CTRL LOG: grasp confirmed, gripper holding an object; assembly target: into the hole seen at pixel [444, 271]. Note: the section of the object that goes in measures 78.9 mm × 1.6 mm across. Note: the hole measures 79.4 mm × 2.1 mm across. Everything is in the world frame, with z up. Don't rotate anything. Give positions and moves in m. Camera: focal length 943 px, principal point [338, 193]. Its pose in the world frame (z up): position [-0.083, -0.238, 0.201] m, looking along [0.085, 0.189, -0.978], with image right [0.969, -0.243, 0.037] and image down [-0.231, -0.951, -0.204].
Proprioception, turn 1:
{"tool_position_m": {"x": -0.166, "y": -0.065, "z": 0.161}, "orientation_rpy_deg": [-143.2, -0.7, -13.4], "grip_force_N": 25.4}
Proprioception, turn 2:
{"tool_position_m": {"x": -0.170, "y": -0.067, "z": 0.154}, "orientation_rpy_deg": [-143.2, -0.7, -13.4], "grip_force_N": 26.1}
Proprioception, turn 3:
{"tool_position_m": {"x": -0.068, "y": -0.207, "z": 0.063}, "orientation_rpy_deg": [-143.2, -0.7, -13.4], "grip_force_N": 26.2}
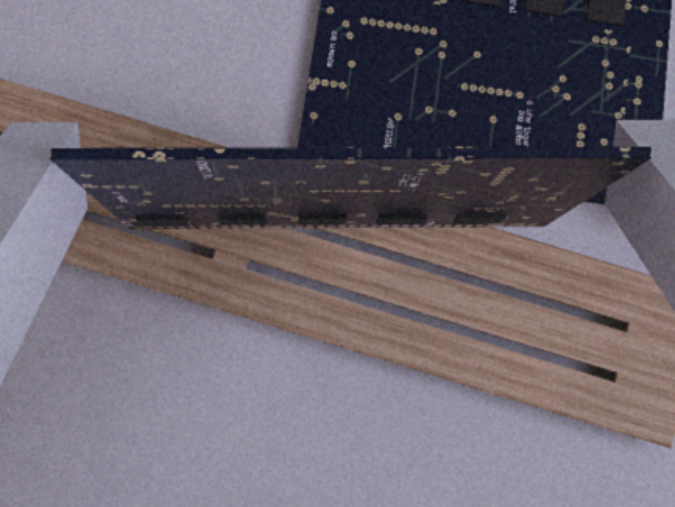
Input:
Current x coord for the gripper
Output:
-0.068 m
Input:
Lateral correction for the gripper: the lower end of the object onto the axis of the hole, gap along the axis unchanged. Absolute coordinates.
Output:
{"x": -0.048, "y": -0.219, "z": 0.063}
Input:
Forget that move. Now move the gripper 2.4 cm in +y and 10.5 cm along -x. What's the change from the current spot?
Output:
{"x": -0.105, "y": 0.024, "z": 0.000}
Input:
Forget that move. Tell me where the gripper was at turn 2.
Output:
{"x": -0.170, "y": -0.067, "z": 0.154}
